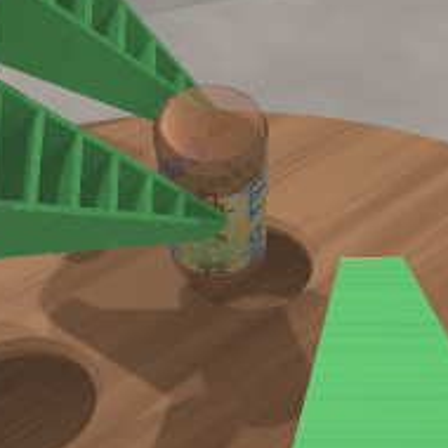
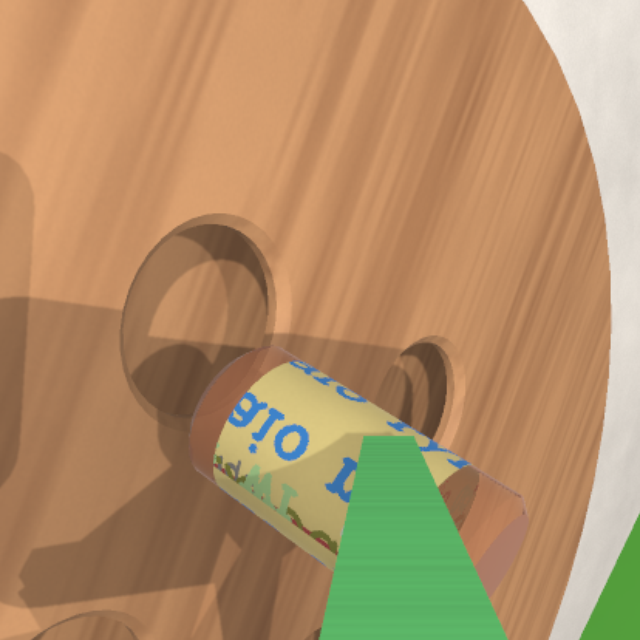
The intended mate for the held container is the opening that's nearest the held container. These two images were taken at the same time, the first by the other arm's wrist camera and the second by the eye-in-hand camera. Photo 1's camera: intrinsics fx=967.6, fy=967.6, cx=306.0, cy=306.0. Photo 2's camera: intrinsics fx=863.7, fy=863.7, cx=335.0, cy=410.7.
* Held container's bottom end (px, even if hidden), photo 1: (217, 248)
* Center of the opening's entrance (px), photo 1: (249, 259)
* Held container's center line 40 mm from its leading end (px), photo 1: (211, 150)
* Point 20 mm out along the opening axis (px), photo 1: (250, 200)
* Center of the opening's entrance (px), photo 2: (213, 325)
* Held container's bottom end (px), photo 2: (235, 406)
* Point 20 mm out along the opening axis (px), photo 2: (297, 352)
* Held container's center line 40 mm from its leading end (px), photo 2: (434, 540)
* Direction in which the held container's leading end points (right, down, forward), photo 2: [-0.76, -0.48, 0.43]
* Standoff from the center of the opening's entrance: 11.0 mm
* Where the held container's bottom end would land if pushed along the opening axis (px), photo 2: (192, 389)
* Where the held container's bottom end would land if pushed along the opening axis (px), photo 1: (218, 280)
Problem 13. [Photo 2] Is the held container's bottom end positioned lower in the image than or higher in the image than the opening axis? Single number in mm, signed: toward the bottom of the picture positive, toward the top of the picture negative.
11.4
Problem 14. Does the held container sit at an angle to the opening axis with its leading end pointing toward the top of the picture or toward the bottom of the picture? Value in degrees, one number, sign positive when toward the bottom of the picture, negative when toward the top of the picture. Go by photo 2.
-11.3
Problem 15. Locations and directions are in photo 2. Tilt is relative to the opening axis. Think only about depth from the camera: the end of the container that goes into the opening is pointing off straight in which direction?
Toward the camera
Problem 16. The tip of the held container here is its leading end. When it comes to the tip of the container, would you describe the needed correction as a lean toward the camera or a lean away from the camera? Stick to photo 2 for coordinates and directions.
Away
